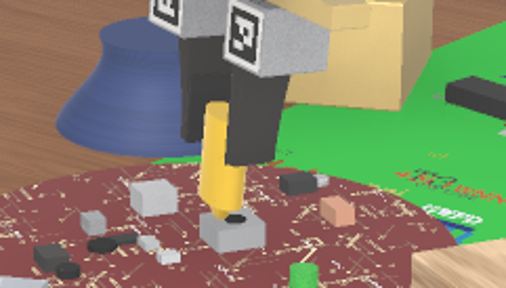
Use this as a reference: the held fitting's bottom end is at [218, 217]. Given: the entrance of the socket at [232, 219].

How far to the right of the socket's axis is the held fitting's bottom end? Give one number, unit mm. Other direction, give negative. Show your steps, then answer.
Bottom at [218, 217], socket at [232, 219]
Gap along the axis ≈ 1.5 mm
Pushed straight in, it lands at [218, 222]
Its miss has a component of 13.6 px to the left
Scale that way ≈ 3.82 px/mm
Offset = 13.6 / 3.82 = 3.6 mm
=> -3.6
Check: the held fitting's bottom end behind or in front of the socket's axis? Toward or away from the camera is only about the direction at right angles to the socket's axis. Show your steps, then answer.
Bottom at [218, 217], socket at [232, 219]
Gap along the axis ≈ 1.5 mm
Pushed straight in, it lands at [218, 222]
Its miss has a component of 3.2 px toward the viewer
Scale that way ≈ 1.36 px/mm
Offset = 3.2 / 1.36 = 2.4 mm
=> In front
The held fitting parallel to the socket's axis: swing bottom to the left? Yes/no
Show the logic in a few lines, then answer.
Bottom at [218, 217]
20 mm back along its center line: [225, 144]
If it were straight, that would be at [218, 144]
The difference has a component of 6.7 px to the right
At about 3.88 px/mm, that's 6.7 / 3.88 = 1.7 mm
Its rear end leans asin(1.7 / 20) = 5° that way, so its bottom points to the left
=> No
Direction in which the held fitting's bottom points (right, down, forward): [-0.10, 0.91, 0.40]
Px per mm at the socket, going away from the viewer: 1.4
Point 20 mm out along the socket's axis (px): [232, 146]
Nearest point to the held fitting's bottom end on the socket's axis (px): [232, 213]
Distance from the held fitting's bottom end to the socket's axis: 4.3 mm
